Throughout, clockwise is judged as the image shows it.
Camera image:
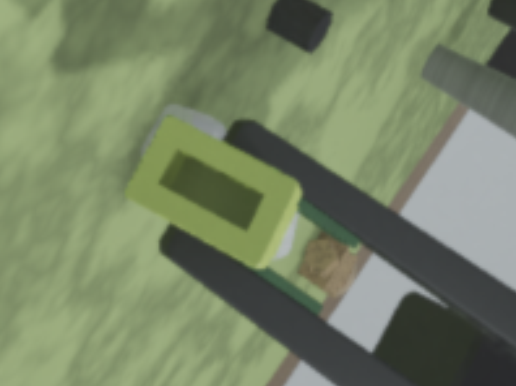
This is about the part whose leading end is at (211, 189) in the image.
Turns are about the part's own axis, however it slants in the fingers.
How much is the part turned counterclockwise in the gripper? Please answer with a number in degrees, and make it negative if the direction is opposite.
5

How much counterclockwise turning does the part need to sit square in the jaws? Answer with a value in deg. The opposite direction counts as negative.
-5
